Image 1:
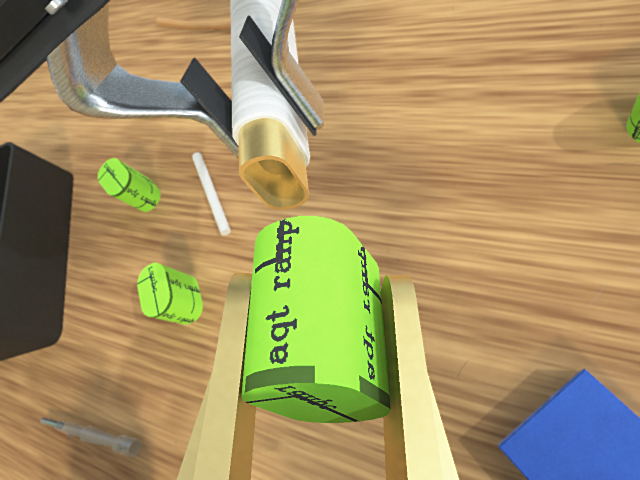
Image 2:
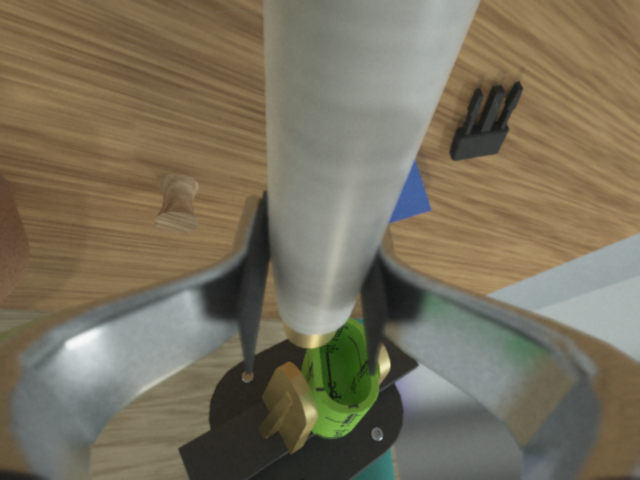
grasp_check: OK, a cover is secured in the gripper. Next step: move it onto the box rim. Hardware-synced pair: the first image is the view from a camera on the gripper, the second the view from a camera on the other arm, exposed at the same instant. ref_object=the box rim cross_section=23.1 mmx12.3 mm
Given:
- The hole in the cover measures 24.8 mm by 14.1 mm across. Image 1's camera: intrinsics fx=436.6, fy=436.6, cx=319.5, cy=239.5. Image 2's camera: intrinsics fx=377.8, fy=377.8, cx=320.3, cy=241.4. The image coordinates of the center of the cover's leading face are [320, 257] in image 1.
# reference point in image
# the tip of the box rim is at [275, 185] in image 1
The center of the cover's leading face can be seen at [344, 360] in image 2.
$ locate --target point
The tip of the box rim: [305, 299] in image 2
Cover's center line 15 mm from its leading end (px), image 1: [320, 331]
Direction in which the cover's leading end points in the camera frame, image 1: [0.00, -0.84, 0.54]
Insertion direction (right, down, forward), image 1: [-0.11, -0.87, 0.49]
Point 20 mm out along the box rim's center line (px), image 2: [301, 330]
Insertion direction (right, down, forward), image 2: [0.10, -0.55, -0.83]
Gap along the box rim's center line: 27.2 mm
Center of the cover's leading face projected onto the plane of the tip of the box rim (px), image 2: [362, 325]
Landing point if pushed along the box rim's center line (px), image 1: [307, 150]
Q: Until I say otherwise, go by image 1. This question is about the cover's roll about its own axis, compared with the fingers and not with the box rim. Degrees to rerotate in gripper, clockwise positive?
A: +27°
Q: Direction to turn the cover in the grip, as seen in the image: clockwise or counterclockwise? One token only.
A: clockwise
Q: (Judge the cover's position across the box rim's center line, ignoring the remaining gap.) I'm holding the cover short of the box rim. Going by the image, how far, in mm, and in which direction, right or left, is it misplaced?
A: 8.1 mm, right
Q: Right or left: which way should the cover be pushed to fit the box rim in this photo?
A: It should be pushed to the left.
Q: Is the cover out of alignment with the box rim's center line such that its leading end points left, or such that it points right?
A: Right
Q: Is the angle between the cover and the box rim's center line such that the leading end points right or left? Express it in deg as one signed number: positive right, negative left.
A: +6
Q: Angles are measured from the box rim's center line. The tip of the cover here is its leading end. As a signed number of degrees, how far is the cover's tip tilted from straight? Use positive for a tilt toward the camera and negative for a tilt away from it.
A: -4°
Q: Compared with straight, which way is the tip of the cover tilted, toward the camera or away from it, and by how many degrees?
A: Away from the camera, 4°
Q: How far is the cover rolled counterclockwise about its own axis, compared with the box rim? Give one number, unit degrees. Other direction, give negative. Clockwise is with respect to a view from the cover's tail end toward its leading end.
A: +7
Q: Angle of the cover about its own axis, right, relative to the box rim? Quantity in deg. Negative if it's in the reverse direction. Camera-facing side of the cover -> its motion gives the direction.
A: -7
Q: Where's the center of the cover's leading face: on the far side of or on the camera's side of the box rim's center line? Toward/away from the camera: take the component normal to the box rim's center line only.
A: Camera's side
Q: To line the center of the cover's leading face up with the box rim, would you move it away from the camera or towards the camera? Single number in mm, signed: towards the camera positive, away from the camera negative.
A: -11.9
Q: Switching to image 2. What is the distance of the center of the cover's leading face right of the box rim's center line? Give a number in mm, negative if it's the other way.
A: +14.3
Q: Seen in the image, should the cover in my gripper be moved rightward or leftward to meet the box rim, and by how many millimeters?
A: Leftward, 14.3 mm
